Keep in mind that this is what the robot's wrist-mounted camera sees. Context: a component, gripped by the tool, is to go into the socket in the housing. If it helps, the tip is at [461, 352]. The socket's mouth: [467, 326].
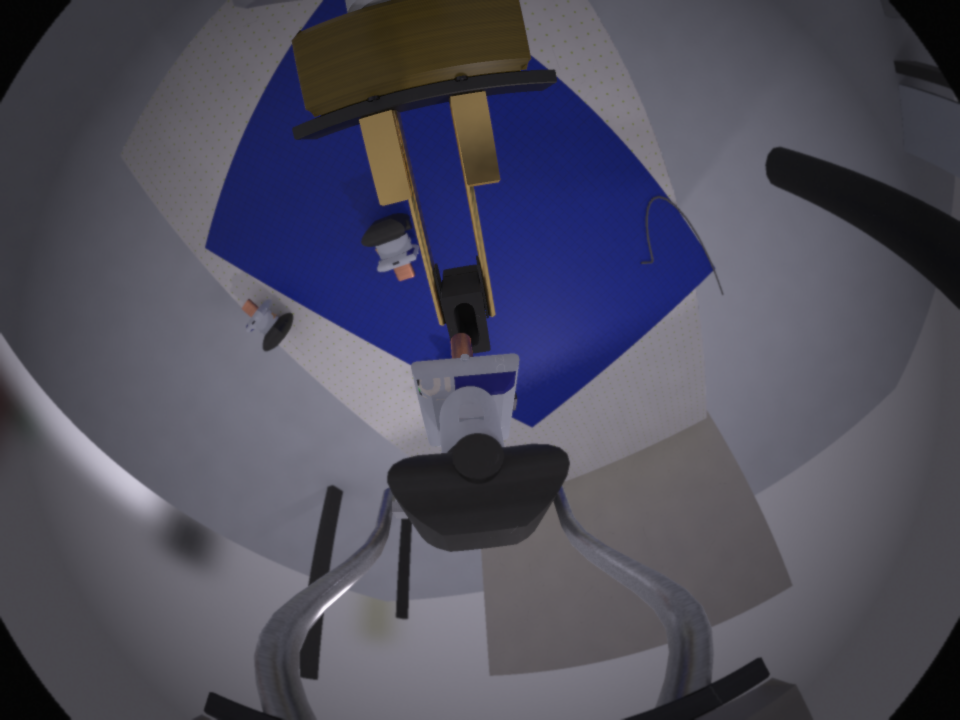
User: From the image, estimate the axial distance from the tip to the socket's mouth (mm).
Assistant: 19 mm

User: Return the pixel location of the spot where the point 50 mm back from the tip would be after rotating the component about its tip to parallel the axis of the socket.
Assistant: [464, 448]

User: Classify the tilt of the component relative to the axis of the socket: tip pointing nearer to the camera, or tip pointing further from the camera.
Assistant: nearer

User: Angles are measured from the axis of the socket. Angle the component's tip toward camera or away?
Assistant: away

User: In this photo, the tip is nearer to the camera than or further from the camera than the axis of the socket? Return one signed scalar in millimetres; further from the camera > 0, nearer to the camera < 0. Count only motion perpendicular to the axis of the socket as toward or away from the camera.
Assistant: +1

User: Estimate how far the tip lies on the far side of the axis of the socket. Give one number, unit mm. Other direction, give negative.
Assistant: +1

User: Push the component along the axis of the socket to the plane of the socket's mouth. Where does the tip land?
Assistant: [460, 327]

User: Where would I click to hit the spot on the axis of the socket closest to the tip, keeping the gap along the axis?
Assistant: [468, 350]

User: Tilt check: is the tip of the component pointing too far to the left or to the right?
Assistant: left

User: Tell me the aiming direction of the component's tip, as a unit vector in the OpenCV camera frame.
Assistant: [-0.12, -0.73, 0.67]

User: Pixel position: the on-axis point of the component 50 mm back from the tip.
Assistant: [473, 458]

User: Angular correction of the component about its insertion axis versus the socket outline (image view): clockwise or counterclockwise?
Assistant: counterclockwise

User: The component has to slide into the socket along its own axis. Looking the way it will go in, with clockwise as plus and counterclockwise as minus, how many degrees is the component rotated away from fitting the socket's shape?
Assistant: +8°

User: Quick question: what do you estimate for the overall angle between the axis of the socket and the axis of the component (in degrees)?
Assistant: 9°

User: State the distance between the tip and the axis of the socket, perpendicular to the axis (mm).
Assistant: 3 mm
